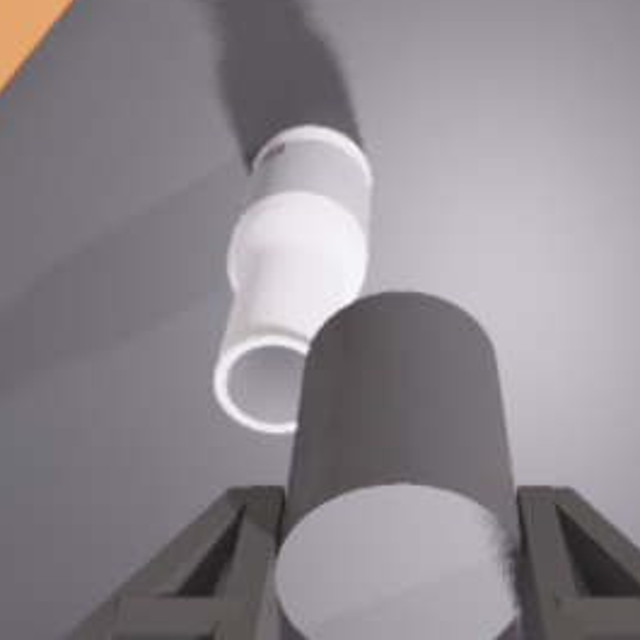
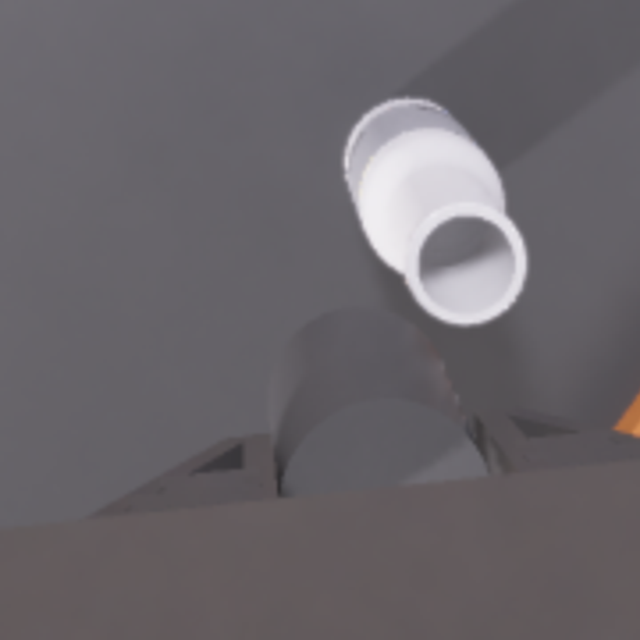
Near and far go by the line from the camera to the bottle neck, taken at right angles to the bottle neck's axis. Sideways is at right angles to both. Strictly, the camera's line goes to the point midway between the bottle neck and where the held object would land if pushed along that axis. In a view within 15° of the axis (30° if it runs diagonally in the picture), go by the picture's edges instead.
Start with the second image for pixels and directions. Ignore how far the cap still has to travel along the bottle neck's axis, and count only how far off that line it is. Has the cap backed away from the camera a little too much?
Yes
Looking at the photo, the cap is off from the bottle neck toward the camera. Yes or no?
No
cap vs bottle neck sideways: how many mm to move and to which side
15.5 mm, right
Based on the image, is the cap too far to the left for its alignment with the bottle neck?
Yes
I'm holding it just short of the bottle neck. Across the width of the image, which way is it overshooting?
To the left.
